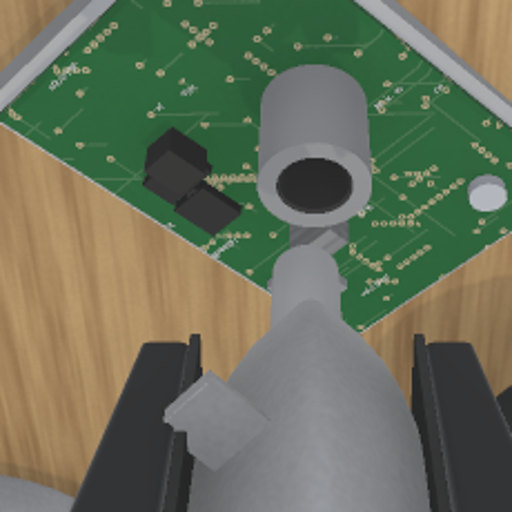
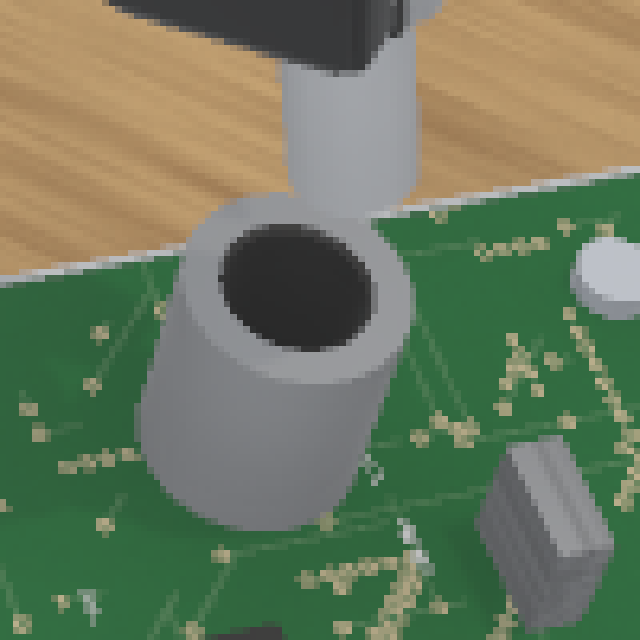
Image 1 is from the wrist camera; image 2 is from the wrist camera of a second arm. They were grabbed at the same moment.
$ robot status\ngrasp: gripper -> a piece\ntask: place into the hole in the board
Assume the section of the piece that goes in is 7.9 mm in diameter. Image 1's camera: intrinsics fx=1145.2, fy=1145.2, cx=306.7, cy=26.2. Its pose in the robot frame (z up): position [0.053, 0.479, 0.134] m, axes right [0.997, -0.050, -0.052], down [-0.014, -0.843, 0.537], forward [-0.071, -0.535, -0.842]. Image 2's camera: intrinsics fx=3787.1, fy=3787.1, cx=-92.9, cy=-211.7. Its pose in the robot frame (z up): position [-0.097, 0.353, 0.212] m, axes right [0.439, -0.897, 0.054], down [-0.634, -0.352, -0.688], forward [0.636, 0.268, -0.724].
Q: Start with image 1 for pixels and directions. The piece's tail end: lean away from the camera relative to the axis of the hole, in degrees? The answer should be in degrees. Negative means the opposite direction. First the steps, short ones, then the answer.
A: Leading end at (305, 272)
30 mm back along its center line: (307, 444)
If it were straight, that would be at (306, 504)
The difference has a component of 50.1 px towards the camera
At about 6.1 px/mm, that's 50.1 / 6.1 = 8.2 mm
Its tail end leans asin(8.2 / 30) = 16° that way, so its leading end points away from the camera
Answer: -16
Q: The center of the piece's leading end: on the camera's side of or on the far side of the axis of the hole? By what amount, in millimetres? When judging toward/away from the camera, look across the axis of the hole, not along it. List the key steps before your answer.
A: Image 1: leading end at (305, 272), hole at (314, 186)
Image 2: leading end at (353, 173), hole at (297, 286)
Let g be the gap along the axis, d the offset away from image 1's camera, and s the offset to the right in image 1
s ≈ -1.2 mm
In image 1 it looks 10.2 mm out along the axis: 0.69 g + 0.73 d = 10.2
In image 2 it looks 1.1 mm across the axis (right is positive): 0.98 d + 0.18 s = 1.1
Solving: g = 13.4 mm, d = 1.3 mm
Answer: far side, 1.3 mm
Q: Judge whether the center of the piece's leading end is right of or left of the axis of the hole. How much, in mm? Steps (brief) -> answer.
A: Leading end at (305, 272), hole at (314, 186)
Gap along the axis ≈ 13.4 mm
Pushed straight in, it lands at (305, 193)
Its miss has a component of 9.4 px left
Scale that way ≈ 7.8 px/mm
Offset = 9.4 / 7.8 = 1.2 mm
Answer: left, 1.2 mm
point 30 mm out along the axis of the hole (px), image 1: (317, 382)
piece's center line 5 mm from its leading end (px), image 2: (350, 110)
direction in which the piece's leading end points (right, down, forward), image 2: [0.11, 0.79, 0.60]
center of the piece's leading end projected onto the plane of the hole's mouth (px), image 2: (308, 308)
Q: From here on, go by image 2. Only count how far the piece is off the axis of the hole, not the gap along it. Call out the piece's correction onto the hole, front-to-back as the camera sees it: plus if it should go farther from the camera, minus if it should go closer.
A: +1.4 mm
